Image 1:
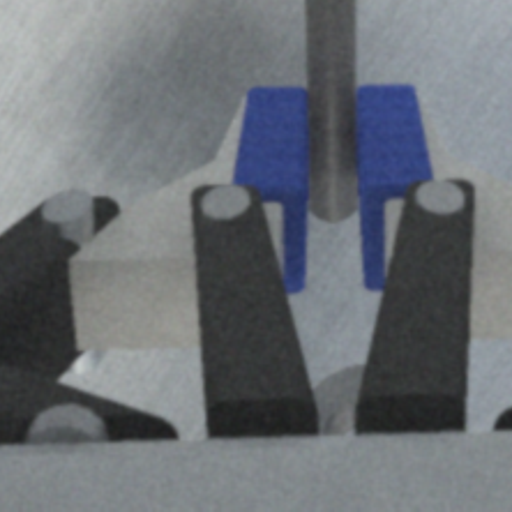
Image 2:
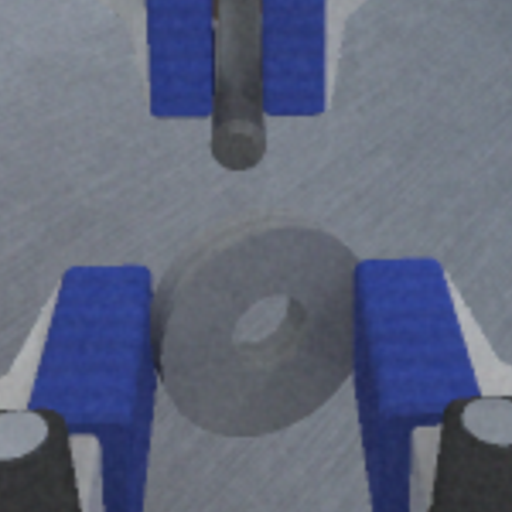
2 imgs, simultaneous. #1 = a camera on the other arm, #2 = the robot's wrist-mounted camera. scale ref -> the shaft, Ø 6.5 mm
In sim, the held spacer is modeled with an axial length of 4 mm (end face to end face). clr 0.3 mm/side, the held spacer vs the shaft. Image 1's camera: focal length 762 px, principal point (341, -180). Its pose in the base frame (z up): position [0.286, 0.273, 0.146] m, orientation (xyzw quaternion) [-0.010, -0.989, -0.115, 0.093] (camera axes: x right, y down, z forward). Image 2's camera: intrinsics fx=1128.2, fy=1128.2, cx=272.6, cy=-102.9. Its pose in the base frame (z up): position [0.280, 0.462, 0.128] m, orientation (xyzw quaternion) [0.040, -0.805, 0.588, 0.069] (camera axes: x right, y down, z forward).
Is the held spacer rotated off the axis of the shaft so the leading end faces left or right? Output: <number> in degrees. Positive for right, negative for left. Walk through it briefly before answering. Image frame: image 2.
Leading end at (252, 307)
10 mm back along its center line: (298, 373)
If it were straight, that would be at (253, 382)
The difference has a component of 45.6 px right
At about 12.6 px/mm, that's 45.6 / 12.6 = 3.6 mm
Its back end leans asin(3.6 / 10) = 21° that way, so its leading end points left
Final answer: -21
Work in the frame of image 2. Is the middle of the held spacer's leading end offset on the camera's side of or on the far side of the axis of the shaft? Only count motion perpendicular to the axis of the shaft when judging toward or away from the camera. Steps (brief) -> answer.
Image 2: leading end at (252, 307), shaft at (238, 149)
Image 1: leading end at (346, 426), shaft at (333, 212)
Let g be the gap along the axis, d the offset away from image 2's camera, and s the offset to the right in image 2
s ≈ 1.3 mm
In image 2 it looks 13.4 mm out along the axis: 0.45 g + 0.89 d - 0.01 s = 13.4
In image 1 it looks 26.2 mm out along the axis: 0.8 g - 0.6 d - 0.01 s = 26.2
Solving: g = 32.0 mm, d = -1.1 mm
Final answer: Camera's side
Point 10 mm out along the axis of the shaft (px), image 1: (334, 279)
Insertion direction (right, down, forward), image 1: [-0.01, -0.99, -0.17]
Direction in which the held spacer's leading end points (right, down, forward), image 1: [-0.37, -0.92, -0.15]
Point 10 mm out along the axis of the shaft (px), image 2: (238, 192)
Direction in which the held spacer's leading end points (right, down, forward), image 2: [-0.39, -0.20, 0.90]
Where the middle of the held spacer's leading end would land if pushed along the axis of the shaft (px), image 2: (249, 141)
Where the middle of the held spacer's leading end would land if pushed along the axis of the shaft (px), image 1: (343, 217)
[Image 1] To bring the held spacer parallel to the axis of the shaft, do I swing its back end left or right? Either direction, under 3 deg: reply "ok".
Left
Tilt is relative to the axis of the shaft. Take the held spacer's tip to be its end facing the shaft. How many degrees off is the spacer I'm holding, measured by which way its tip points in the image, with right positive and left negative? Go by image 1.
-21°
